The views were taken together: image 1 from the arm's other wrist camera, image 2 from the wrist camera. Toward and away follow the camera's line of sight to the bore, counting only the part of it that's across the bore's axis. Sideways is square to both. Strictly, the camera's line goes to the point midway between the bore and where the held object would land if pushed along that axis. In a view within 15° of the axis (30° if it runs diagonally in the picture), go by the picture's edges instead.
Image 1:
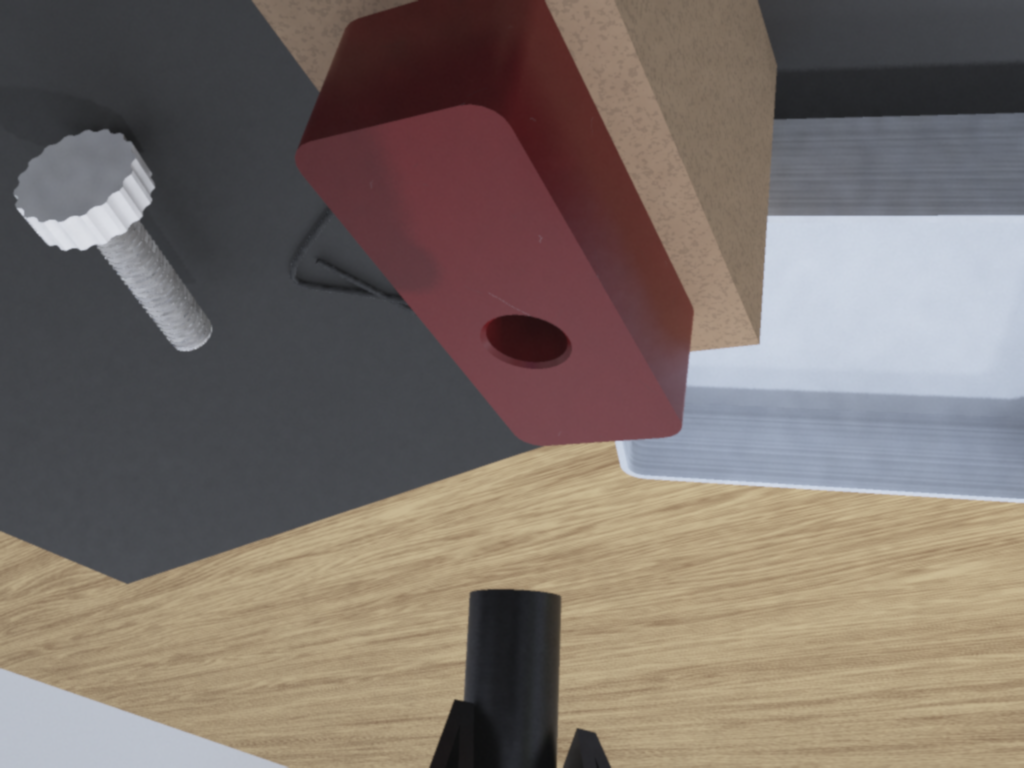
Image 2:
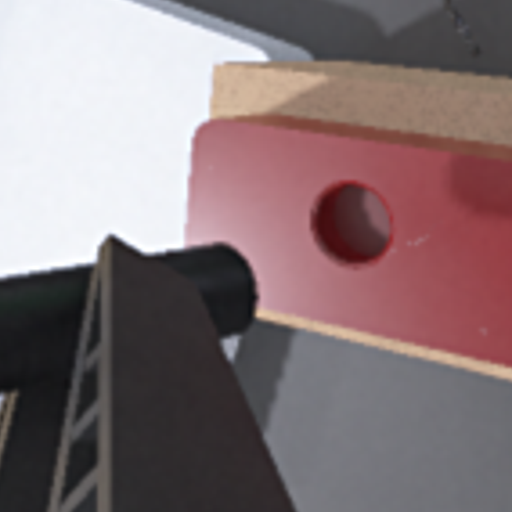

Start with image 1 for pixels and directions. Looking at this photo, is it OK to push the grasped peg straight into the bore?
No. Swing the grasped peg's back end 8° left and 13° closer to the camera, pivoting on its tip. Shift the grasped peg 0.0061 m left and 0.0014 m closer to the camera. Then push it straight in.
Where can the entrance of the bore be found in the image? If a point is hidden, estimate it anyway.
(525, 342)
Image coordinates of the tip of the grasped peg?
(515, 595)
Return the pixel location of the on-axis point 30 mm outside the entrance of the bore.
(493, 499)
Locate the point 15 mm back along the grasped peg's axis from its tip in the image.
(511, 699)
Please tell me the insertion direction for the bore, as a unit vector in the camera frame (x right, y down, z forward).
[0.18, -0.83, 0.52]
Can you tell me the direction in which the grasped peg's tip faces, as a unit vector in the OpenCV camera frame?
[0.04, -0.95, 0.32]
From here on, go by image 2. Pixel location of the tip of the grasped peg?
(223, 289)
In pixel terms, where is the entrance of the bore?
(351, 224)
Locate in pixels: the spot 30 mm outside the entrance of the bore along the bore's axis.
(287, 249)
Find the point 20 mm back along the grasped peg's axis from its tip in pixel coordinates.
(127, 308)
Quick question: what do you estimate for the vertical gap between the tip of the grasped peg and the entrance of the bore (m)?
0.0441
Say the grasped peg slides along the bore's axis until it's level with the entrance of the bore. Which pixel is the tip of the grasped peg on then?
(327, 245)
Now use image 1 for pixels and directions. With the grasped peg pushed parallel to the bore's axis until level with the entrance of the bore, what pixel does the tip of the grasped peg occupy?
(560, 353)
